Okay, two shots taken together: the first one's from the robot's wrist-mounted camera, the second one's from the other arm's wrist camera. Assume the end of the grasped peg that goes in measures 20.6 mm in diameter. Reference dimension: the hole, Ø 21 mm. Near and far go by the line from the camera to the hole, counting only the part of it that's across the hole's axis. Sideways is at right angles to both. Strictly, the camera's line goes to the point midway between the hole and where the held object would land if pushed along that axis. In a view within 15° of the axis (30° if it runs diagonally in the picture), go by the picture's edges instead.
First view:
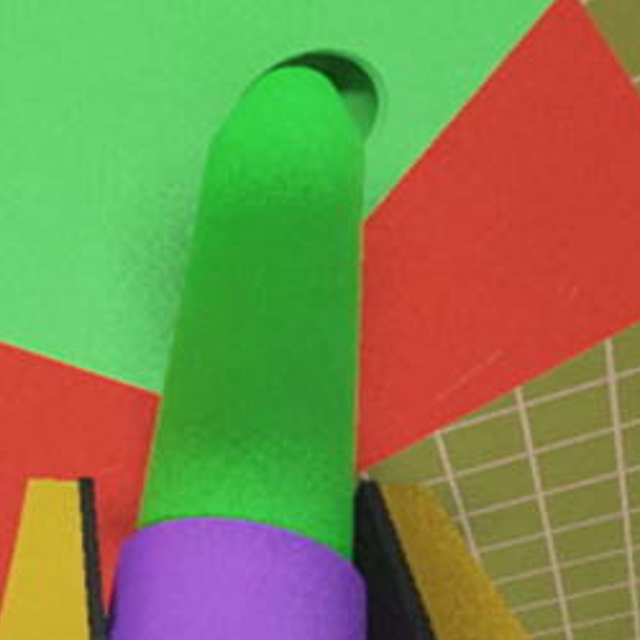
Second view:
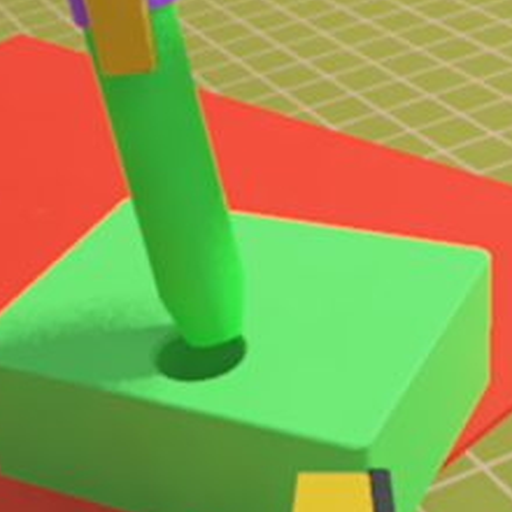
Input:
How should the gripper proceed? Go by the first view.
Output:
Tilt the grasped peg's tail end 17 degrees to the right, pivoting on its tip. Shift the grasped peg 1.2 mm to the right and 5.3 mm further from the camera. Then push it straight in.
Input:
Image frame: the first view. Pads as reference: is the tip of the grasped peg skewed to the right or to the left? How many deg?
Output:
Right, 14 degrees
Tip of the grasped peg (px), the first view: (289,108)
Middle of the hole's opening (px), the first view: (307,126)
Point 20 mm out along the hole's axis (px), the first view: (341,200)
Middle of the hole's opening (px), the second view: (198,352)
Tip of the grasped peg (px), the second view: (215,334)
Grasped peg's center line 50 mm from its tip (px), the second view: (158,127)
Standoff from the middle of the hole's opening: 2.0 mm
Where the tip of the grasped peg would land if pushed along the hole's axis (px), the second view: (216,341)
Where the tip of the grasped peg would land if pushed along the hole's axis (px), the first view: (286,102)
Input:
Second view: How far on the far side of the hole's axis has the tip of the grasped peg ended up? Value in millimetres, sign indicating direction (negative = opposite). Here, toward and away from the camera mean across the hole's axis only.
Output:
+3.2
